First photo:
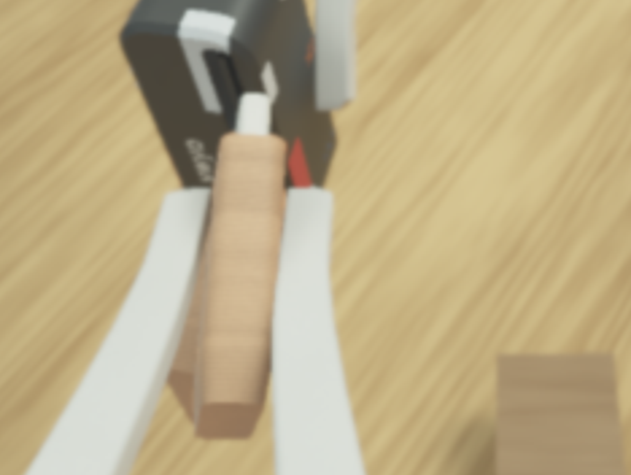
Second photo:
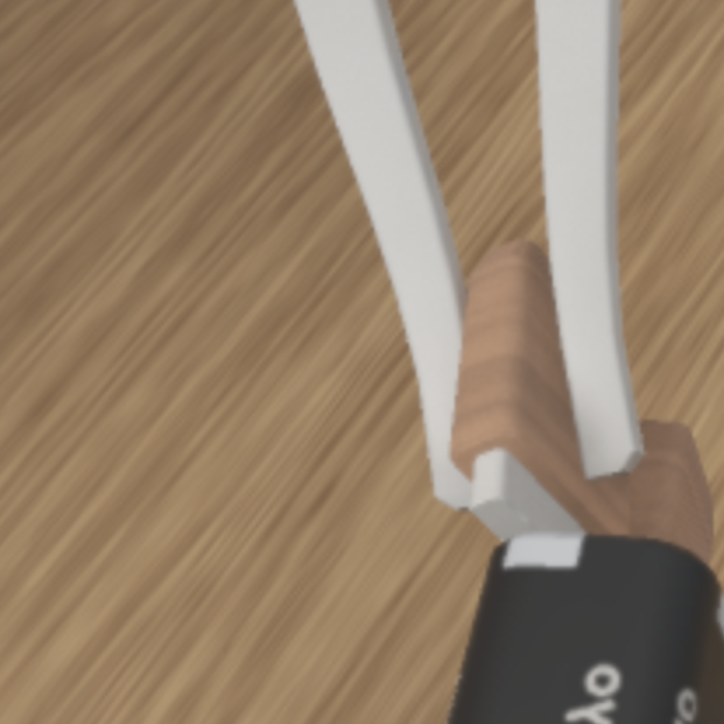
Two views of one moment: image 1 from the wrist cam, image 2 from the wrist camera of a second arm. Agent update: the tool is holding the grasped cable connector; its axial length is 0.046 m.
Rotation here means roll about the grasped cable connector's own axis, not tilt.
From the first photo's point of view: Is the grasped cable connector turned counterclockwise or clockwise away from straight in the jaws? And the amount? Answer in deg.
clockwise, 11°
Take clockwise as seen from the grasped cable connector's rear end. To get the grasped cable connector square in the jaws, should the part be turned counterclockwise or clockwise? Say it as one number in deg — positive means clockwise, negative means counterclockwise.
-11
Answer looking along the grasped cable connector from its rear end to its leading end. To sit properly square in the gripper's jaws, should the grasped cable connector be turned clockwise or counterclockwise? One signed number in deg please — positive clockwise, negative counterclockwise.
-11
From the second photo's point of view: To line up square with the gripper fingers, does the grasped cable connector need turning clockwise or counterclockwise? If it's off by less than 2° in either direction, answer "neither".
clockwise
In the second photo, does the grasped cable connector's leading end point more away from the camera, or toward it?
toward
